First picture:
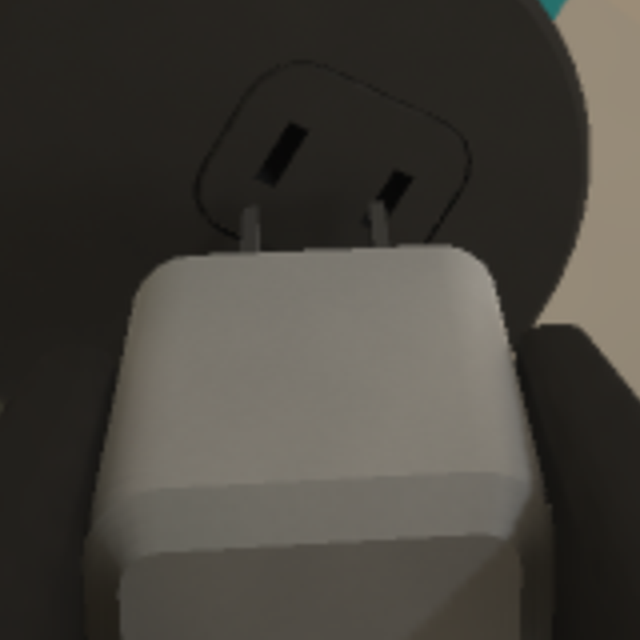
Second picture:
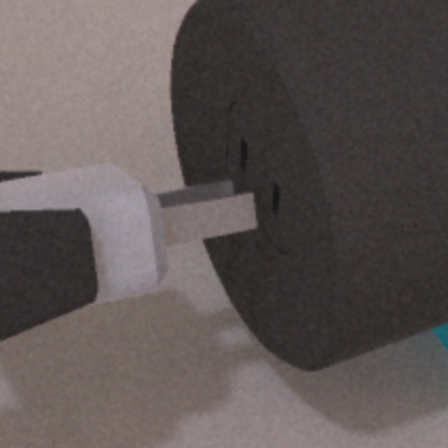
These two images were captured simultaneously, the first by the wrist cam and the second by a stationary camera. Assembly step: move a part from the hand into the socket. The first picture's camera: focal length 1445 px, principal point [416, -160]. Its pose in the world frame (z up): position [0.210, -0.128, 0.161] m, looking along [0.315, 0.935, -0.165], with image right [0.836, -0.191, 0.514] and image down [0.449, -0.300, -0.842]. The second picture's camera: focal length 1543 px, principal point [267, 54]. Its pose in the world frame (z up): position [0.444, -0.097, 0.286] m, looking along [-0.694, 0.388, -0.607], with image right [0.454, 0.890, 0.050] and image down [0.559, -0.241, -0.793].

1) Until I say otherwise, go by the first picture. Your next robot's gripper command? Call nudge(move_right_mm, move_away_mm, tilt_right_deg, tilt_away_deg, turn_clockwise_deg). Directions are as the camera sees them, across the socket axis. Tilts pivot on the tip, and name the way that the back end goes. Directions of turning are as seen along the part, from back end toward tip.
nudge(3.3, -3.7, 5, 6, 31)
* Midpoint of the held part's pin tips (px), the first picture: [314, 230]
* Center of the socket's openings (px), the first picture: [335, 178]
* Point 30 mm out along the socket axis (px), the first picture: [384, 363]
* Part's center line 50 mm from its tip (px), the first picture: [322, 588]
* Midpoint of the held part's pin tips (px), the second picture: [244, 202]
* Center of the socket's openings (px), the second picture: [259, 177]
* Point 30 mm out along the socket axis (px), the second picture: [102, 225]
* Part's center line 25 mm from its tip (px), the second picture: [108, 229]
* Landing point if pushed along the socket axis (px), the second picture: [258, 198]
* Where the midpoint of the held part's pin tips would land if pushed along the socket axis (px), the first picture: [311, 216]
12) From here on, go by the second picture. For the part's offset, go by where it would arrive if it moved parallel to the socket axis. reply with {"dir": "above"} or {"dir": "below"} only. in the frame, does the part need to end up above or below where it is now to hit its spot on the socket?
{"dir": "above"}
